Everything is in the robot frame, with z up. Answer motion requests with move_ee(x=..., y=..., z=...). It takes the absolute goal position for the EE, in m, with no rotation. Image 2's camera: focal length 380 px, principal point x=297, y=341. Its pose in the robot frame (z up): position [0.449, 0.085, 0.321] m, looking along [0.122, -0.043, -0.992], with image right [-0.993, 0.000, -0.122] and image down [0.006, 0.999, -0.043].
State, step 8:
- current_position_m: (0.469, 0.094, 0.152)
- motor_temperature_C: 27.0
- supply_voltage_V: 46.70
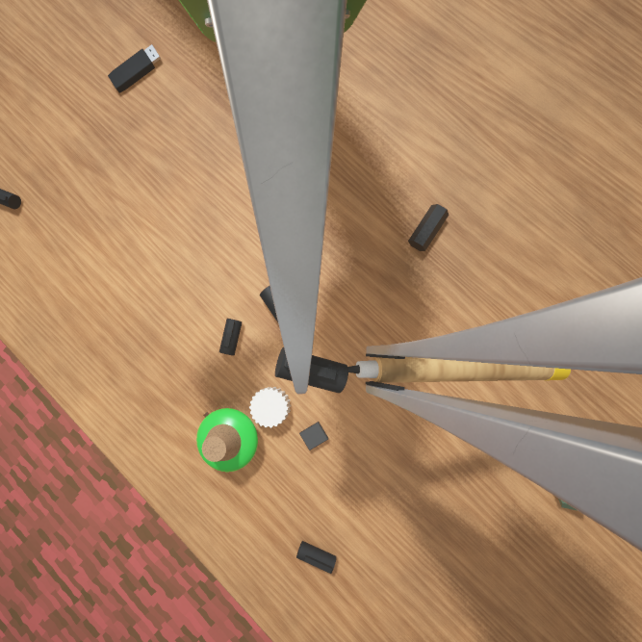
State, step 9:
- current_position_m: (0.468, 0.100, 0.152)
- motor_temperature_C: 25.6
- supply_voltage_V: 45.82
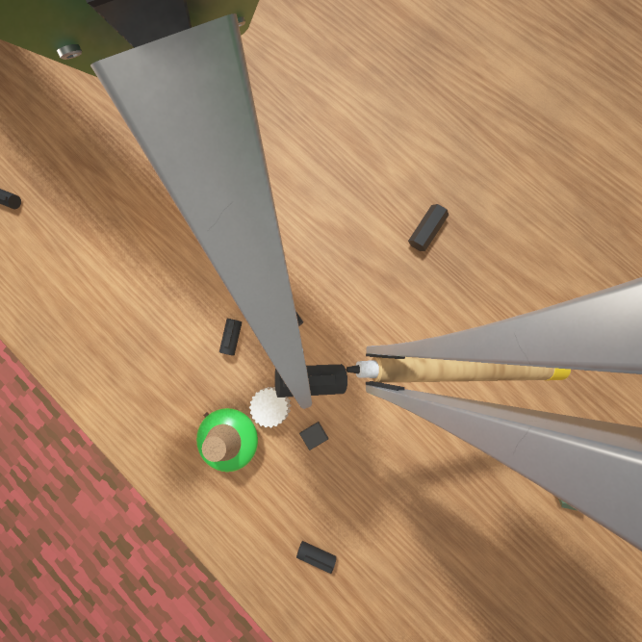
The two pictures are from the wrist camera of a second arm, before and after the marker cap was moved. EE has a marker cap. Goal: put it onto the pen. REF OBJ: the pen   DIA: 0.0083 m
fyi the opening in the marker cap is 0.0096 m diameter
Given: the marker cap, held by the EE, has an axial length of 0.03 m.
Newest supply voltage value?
45.82 V

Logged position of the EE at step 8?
(0.469, 0.094, 0.152)

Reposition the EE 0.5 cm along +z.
move_ee(x=0.468, y=0.100, z=0.157)
